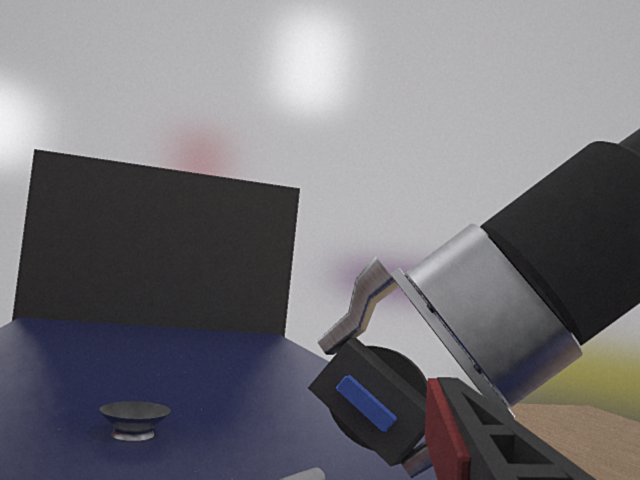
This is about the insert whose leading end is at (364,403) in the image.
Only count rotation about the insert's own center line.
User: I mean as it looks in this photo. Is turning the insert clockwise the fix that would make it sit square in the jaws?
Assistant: Yes
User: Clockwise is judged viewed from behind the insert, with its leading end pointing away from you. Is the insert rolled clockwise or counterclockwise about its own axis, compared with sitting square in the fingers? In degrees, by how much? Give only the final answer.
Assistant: Clockwise, 13 deg
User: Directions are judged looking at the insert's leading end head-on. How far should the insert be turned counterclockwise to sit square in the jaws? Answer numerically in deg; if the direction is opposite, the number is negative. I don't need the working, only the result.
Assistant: -13
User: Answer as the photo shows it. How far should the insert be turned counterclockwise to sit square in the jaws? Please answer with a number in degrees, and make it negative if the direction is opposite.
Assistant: -13
